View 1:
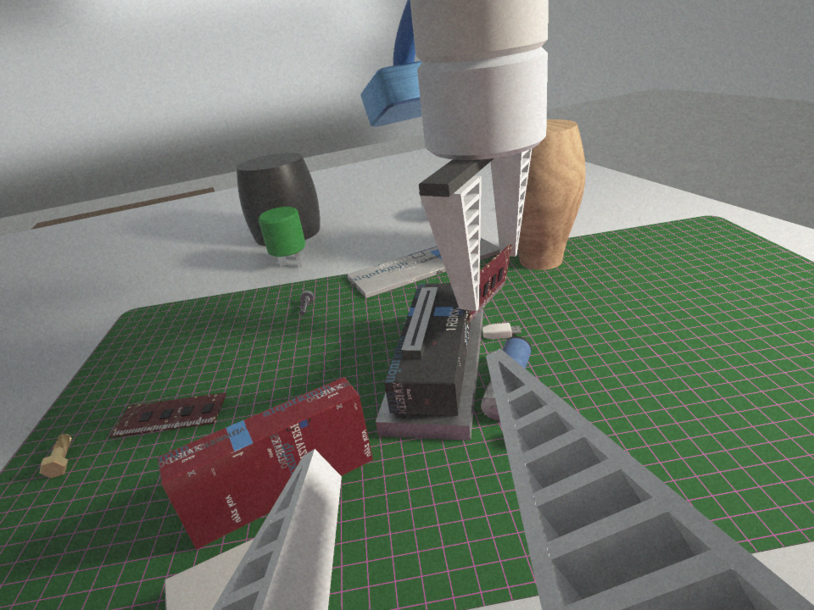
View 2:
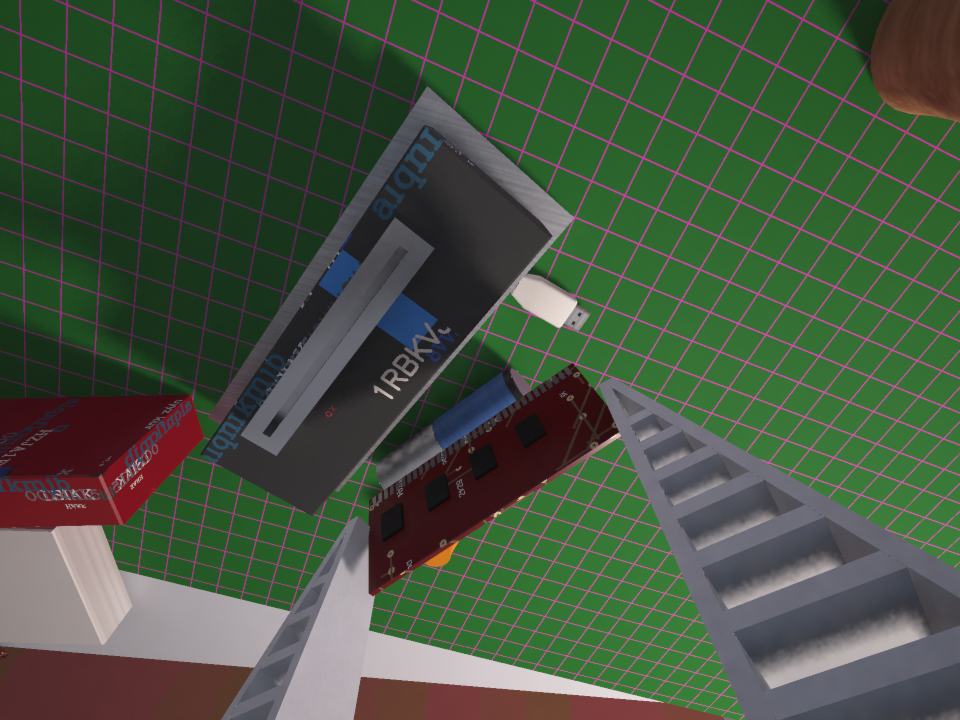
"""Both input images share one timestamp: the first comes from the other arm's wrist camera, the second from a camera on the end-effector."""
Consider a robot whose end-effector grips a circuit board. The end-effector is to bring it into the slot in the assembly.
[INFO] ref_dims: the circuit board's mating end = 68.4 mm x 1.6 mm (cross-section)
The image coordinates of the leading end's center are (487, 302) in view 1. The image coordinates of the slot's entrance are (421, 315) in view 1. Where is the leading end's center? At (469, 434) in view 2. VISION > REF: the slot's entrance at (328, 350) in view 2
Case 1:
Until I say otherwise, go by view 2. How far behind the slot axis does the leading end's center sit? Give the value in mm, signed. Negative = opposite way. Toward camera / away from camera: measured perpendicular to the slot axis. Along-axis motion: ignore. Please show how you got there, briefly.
View 2: leading end at (469, 434), slot at (328, 350)
View 1: leading end at (487, 302), slot at (421, 315)
Let g be the gap along the axis, d the offset away from view 2's camera, and s the offset to the right in view 2
s ≈ 42.5 mm
In view 2 it looks -1.2 mm out along the axis: 0.49 g + 0.82 d - 0.29 s = -1.2
In view 1 it looks 3.5 mm out along the axis: 0.86 g - 0.51 d + 0.07 s = 3.5
Solving: g = 6.4 mm, d = 9.7 mm
Final answer: 9.7

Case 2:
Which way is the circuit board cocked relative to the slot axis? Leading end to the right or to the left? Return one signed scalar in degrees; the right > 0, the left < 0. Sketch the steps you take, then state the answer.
Leading end at (469, 434)
30 mm back along its center line: (494, 515)
If it were straight, that would be at (467, 512)
The difference has a component of 26.6 px to the right
At about 4.48 px/mm, that's 26.6 / 4.48 = 5.9 mm
Its rear end leans asin(5.9 / 30) = 11° that way, so its leading end points to the left
Final answer: -11

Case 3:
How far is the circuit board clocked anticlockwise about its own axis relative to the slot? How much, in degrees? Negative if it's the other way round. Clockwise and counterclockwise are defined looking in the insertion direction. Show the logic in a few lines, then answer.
Across its leading end, its midline runs from (374, 498) to (569, 367)
Matched to the slot, that would run from (400, 514) to (547, 344)
So it's rolled about 17° clockwise
Final answer: -17
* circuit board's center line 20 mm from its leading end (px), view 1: (491, 273)
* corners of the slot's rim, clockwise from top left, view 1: (427, 290), (430, 290), (414, 345), (410, 345)
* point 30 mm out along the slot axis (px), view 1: (416, 275)
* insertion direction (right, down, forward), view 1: [0.12, 0.86, 0.49]
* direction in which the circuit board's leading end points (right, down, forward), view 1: [-0.07, 0.89, 0.45]
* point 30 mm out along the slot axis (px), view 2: (288, 408)
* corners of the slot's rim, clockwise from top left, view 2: (398, 246), (406, 253), (270, 436), (263, 431)
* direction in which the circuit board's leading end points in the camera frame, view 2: [-0.20, -0.45, 0.87]
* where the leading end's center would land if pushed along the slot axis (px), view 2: (469, 422)
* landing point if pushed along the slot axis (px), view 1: (487, 310)
